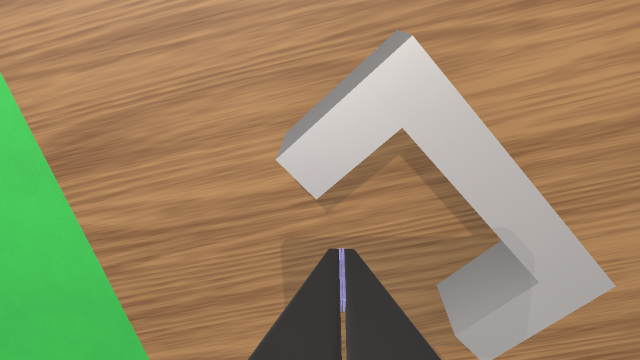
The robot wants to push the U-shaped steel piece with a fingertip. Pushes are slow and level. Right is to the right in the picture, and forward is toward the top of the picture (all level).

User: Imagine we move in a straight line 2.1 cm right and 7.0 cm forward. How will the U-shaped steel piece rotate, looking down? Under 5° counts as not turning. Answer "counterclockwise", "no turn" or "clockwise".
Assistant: clockwise
